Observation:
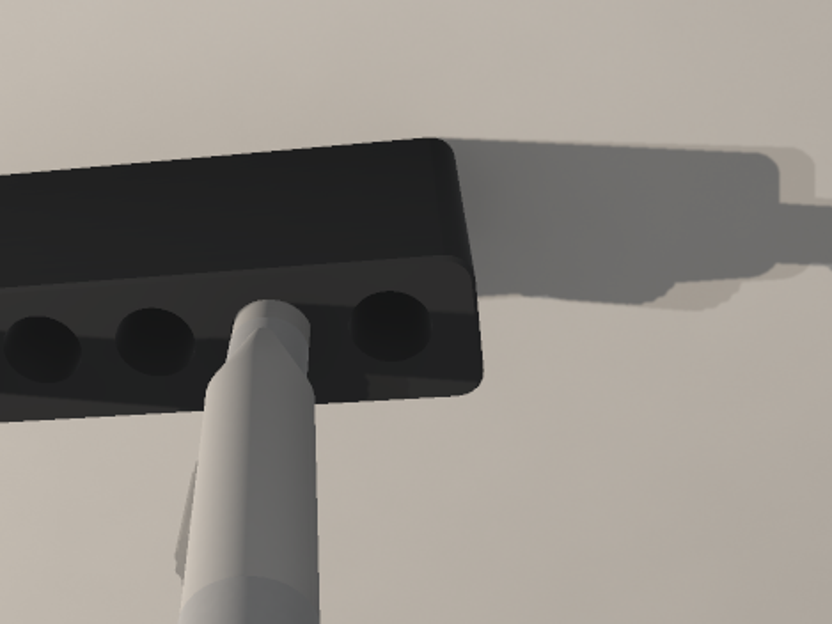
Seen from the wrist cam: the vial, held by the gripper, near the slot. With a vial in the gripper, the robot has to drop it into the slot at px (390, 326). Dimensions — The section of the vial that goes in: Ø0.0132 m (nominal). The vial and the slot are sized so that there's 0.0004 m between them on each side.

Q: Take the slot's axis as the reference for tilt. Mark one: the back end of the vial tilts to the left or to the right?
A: right
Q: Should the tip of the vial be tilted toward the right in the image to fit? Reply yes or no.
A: yes
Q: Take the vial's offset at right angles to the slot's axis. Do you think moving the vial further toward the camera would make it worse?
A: Yes
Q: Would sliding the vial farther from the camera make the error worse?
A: No
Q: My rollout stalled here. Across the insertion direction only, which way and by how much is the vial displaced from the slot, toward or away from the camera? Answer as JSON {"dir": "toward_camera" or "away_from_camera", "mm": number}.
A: {"dir": "toward_camera", "mm": 21.9}
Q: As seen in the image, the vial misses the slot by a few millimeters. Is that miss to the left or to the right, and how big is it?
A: To the left, 18.6 mm
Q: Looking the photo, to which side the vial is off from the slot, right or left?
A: Left
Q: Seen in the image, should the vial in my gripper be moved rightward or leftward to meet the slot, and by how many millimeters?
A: Rightward, 18.6 mm
